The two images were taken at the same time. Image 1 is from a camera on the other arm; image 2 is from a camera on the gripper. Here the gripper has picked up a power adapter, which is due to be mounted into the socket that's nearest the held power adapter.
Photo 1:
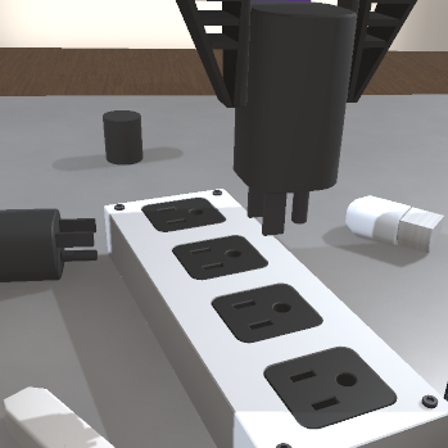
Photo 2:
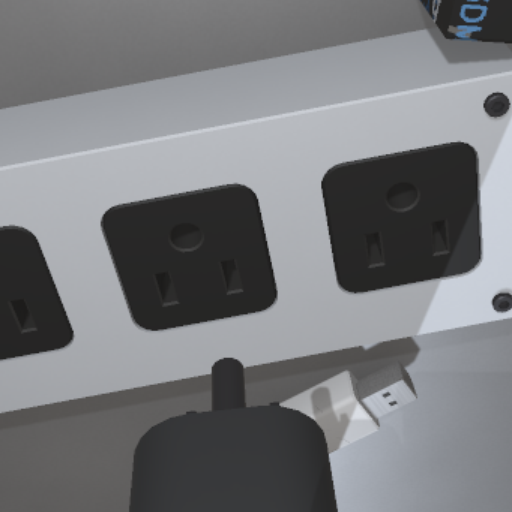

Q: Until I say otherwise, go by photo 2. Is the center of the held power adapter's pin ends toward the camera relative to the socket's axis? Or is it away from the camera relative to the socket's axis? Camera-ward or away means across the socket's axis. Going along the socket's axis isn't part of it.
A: Toward
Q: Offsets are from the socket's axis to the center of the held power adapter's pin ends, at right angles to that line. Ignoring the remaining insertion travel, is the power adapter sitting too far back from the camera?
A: No.
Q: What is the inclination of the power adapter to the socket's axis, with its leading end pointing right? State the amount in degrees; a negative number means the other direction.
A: 1
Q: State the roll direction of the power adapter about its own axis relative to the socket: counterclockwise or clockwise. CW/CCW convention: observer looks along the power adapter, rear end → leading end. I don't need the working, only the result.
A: Clockwise
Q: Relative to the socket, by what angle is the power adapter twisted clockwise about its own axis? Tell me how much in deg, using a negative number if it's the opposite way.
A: 5
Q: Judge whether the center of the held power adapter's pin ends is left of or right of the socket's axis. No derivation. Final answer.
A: Right
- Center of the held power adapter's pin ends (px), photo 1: (280, 223)
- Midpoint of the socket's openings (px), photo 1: (266, 310)
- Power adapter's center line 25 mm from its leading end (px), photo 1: (287, 142)
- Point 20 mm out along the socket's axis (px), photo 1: (269, 258)
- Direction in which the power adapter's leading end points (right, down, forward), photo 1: [-0.06, 0.87, 0.50]
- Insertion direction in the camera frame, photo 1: [-0.05, 0.86, 0.51]
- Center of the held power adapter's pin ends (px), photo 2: (231, 395)
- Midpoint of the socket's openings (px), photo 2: (192, 262)
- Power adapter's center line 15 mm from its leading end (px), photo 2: (234, 476)
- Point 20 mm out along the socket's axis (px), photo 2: (193, 335)
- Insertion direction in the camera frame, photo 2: [-0.09, -0.50, 0.86]
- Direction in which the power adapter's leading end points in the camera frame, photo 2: [-0.08, -0.49, 0.87]
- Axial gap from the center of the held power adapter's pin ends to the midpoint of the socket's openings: 35.0 mm
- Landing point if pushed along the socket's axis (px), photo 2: (223, 255)
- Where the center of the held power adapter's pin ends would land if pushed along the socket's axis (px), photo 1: (274, 319)
